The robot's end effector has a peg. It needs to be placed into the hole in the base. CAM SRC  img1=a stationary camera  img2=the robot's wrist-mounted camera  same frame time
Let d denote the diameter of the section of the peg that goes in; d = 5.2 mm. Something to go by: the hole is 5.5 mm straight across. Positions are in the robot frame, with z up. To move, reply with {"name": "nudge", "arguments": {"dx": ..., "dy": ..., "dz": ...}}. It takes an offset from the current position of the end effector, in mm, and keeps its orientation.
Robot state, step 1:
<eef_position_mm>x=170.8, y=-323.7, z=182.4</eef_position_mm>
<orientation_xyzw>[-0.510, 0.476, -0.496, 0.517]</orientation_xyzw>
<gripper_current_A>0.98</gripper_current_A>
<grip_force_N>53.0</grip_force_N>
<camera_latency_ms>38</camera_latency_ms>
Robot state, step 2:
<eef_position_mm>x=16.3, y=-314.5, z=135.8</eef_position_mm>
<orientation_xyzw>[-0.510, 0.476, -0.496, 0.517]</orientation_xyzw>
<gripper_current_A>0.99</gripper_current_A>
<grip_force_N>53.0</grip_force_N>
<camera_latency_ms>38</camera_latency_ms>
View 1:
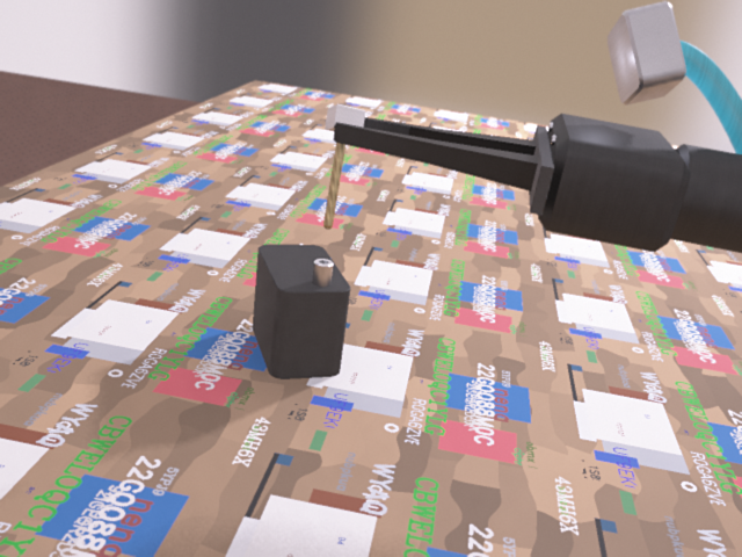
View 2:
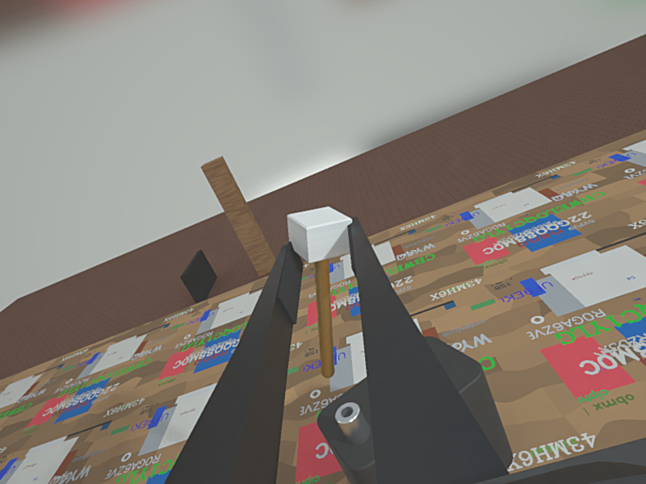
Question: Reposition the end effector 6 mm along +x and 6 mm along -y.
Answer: {"name": "nudge", "arguments": {"dx": 6.0, "dy": -6.0, "dz": 0.0}}
